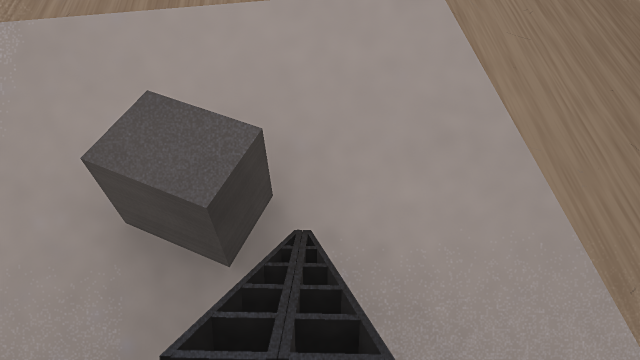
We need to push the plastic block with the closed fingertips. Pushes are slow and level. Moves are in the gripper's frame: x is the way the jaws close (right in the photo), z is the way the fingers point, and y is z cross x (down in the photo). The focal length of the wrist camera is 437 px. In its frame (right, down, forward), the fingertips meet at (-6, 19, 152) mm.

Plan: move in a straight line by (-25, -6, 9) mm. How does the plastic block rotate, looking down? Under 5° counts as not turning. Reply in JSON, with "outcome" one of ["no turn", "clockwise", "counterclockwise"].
{"outcome": "no turn"}
